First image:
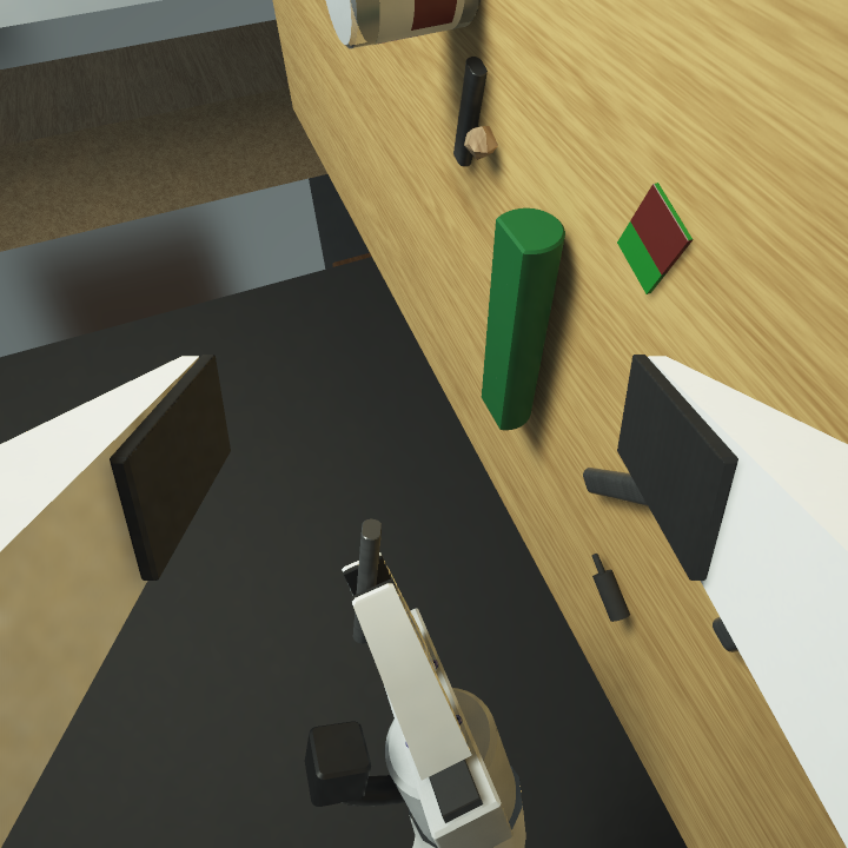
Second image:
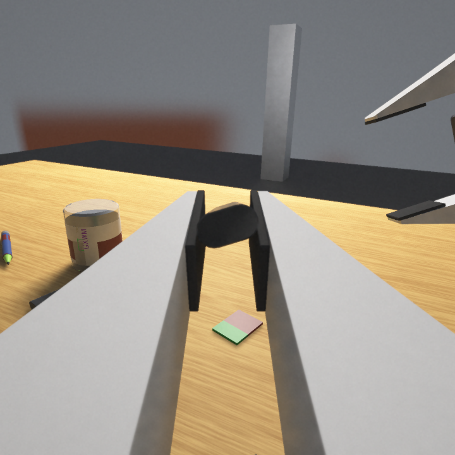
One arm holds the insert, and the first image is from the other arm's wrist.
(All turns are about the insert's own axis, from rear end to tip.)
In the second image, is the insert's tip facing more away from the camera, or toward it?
away
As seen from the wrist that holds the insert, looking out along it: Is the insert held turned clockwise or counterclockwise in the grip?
counterclockwise
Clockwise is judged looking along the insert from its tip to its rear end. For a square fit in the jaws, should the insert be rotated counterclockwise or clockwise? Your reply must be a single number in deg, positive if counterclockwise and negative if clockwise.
17
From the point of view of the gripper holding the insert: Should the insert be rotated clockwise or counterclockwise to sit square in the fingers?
clockwise
